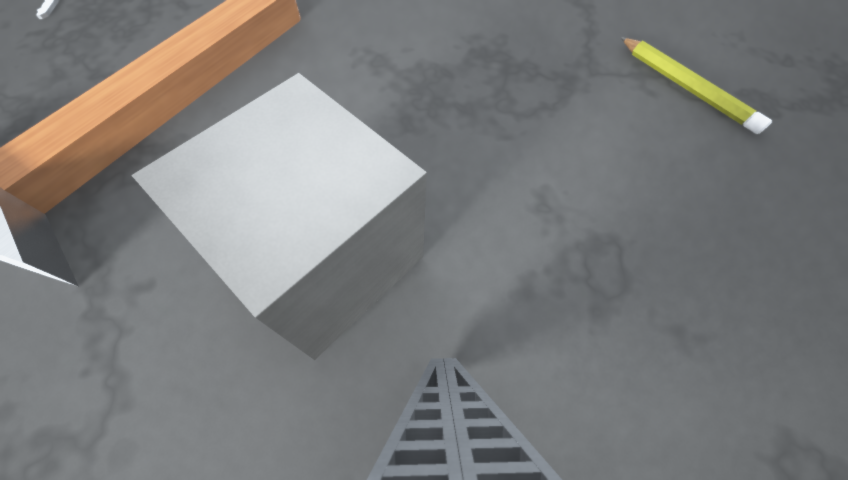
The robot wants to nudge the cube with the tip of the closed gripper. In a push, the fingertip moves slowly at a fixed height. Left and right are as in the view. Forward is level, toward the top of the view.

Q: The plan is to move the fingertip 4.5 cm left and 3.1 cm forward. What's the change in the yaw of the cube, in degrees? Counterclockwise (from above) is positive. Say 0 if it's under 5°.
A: -13
